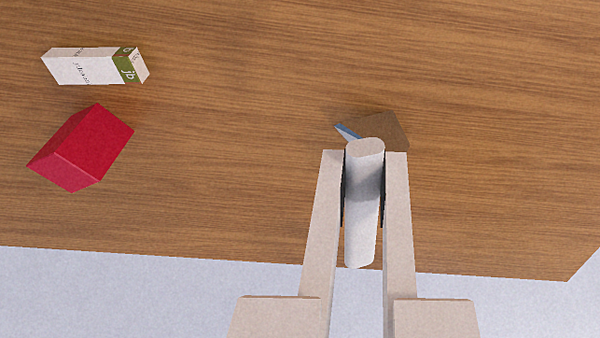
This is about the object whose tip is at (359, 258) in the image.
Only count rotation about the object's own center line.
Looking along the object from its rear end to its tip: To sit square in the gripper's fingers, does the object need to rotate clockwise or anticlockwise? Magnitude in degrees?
Clockwise, 18 degrees
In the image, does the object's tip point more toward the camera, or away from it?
Away
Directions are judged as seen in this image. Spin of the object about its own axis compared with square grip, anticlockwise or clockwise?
Anticlockwise
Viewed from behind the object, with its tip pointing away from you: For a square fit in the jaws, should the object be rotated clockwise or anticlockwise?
Clockwise
